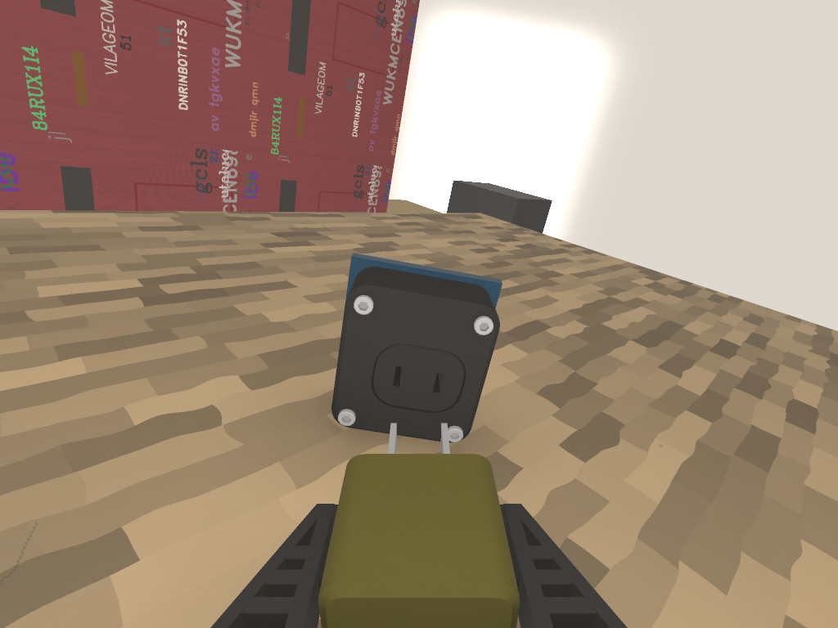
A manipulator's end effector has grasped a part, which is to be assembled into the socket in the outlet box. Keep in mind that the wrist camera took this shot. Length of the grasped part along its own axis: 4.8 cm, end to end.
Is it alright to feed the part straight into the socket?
No. Twist the part 11° clockwise, as seen from its tail end. Then push it straight in.
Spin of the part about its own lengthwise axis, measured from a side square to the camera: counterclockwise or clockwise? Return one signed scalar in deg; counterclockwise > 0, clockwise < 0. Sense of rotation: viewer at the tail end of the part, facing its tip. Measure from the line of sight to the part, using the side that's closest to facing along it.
0
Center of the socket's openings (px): (418, 379)
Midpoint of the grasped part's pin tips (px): (418, 432)
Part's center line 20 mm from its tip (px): (418, 491)
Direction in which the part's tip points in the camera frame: [0.00, -0.39, 0.92]
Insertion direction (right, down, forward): [0.00, -0.39, 0.92]
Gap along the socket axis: 0.0257 m
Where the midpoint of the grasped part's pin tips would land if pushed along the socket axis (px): (418, 379)
